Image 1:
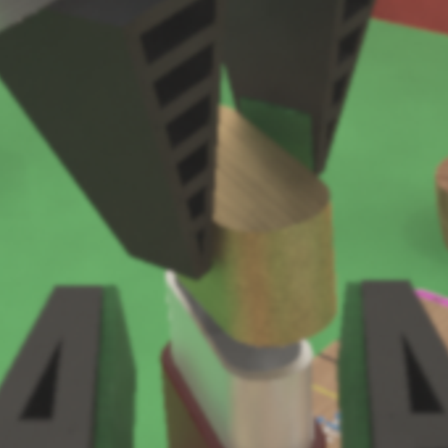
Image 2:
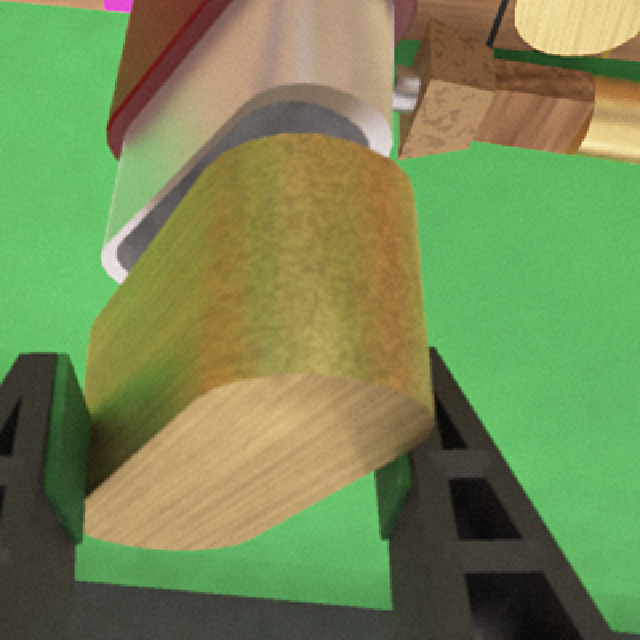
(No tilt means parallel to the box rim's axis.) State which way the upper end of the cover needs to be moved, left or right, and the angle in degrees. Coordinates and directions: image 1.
Right, 3.1 degrees

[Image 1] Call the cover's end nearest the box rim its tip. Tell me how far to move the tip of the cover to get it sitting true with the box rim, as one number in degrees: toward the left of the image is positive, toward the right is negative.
3.1°

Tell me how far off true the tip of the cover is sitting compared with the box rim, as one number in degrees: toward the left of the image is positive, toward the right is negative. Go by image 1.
-3.1°

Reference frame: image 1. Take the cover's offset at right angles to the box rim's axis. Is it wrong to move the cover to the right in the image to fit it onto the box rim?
Yes

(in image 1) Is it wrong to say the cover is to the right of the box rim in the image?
No

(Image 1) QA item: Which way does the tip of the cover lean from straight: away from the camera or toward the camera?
The tip leans 2.6° away from the camera.

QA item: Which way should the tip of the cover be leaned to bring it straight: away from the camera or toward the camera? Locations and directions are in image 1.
The tip should be leaned 2.6° toward the camera.

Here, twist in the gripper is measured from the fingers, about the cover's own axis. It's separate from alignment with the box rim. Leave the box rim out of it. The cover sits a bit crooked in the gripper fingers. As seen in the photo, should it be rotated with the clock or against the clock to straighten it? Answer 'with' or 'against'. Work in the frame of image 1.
against

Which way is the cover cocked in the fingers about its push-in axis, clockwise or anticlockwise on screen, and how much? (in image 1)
clockwise, 26.6°

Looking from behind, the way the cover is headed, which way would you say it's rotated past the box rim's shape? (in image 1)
Counterclockwise.

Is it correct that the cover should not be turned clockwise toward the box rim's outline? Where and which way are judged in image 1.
No

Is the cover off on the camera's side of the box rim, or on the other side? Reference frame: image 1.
the camera's side

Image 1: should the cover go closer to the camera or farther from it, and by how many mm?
farther from the camera, 2 mm
